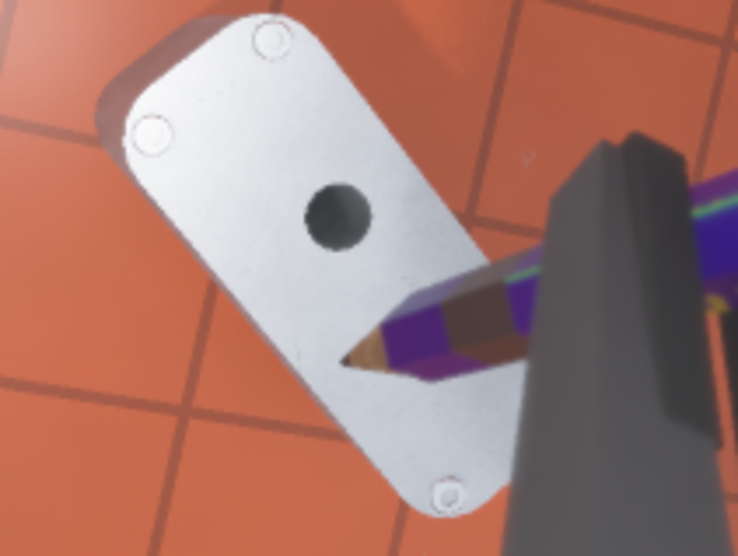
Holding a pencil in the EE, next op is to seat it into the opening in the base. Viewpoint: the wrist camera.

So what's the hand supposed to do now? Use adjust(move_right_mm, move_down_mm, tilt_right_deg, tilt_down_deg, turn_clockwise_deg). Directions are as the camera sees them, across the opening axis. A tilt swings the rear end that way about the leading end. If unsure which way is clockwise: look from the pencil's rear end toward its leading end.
adjust(11.7, -10.5, -8, 17, 0)
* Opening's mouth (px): x=338, y=217
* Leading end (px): x=343, y=362
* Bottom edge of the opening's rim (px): x=338, y=251
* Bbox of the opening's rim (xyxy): [304, 183, 371, 251]
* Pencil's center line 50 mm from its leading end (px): x=537, y=301
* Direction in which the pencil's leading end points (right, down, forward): [-0.44, 0.21, 0.87]

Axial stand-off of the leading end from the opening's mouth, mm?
Can't tell exactly from nearly end-on: about 35 to 60 mm. A look from the side would settle it.
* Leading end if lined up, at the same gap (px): x=439, y=268
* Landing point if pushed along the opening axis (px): x=261, y=290
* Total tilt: 18.8°
